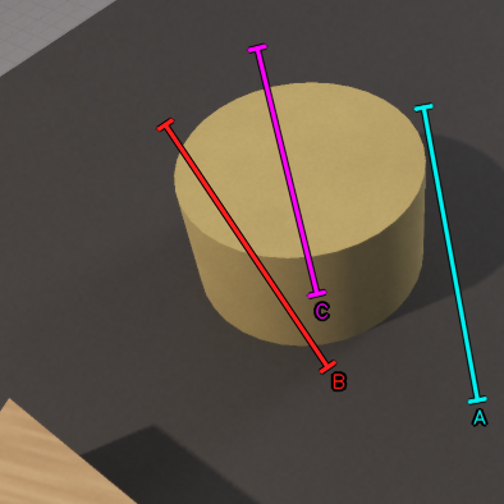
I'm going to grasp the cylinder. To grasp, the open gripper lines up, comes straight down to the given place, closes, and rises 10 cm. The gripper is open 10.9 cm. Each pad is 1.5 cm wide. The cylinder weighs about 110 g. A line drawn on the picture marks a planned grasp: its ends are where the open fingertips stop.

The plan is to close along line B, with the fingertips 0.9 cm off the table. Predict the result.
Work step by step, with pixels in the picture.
Open fingertips: (165, 124) and (327, 367)
Way in: clear.
The fingers overlap it by 2.9 cm from their tips.
Width at the pads: 6.1 cm
Once gripped, the pads press on it about 10° from head-on.
Weight: about 110 g
Center of mass: (307, 207), 1.8 cm horizontally from the middle of where it's gripped
The pads can hold that.
Answer: It's held firmly, and lifts cleanly.
